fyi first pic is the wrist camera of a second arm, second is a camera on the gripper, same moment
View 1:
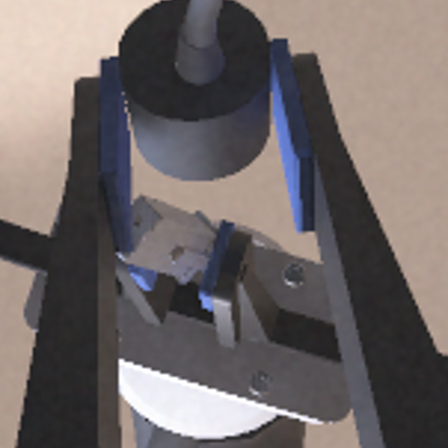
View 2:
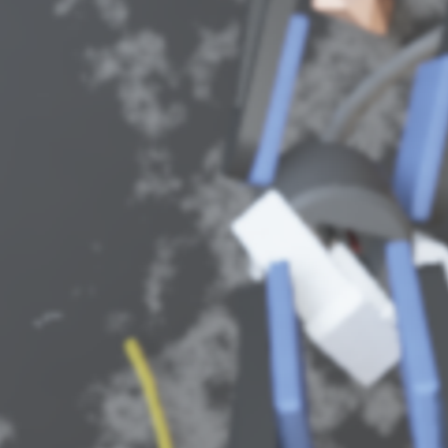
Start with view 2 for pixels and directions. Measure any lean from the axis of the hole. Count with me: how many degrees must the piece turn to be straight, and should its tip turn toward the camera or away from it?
21 degrees, away from the camera.
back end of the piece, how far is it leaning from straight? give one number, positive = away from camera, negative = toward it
+21°
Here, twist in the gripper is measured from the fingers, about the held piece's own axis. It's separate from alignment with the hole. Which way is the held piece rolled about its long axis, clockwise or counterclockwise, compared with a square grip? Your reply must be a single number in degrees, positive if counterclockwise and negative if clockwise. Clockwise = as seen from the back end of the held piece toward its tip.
26
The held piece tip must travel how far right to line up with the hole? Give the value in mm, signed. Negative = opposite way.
6.6
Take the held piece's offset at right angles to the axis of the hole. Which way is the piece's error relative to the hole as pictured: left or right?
Left
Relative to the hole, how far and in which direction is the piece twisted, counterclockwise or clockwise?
It's twisted 36° clockwise.
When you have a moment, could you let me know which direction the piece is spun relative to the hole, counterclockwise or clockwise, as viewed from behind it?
Clockwise
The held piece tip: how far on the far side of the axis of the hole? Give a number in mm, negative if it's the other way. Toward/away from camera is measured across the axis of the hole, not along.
-10.9
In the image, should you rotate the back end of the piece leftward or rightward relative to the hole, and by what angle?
Leftward, 17°
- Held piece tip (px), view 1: (131, 227)
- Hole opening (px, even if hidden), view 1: (207, 131)
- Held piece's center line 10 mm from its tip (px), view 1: (168, 239)
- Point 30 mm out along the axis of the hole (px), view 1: (216, 225)
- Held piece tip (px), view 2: (273, 228)
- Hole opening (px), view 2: (347, 252)
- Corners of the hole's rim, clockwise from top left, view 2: (317, 221), (392, 238), (377, 283), (303, 267)
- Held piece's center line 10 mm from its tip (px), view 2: (322, 289)
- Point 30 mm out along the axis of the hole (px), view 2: (395, 387)
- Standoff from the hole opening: 13.5 mm
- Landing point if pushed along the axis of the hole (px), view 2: (262, 179)
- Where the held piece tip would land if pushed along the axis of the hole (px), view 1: (118, 184)
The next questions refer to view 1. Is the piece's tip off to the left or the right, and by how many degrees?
The left, 26°
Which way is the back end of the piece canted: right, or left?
It's canted right.
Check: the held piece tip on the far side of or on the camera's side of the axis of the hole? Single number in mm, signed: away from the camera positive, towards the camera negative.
-4.9
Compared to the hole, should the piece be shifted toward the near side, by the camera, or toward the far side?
Toward the far side, 4.9 mm.
